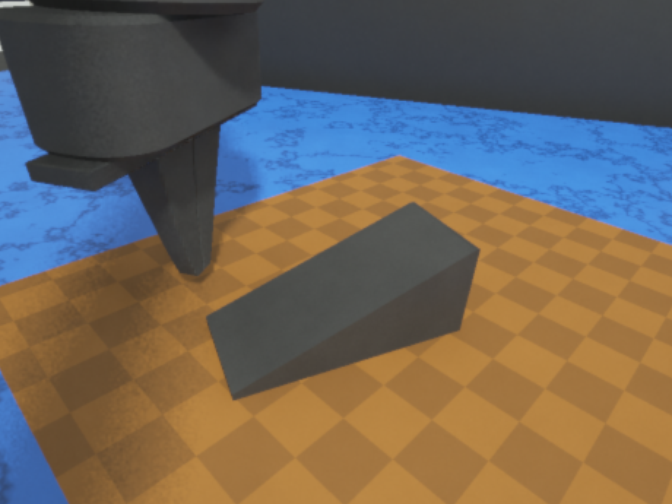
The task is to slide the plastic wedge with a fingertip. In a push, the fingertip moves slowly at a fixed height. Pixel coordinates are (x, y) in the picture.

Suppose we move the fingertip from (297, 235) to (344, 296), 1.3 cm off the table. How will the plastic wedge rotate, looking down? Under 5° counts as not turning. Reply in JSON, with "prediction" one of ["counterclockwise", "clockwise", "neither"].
{"prediction": "counterclockwise"}
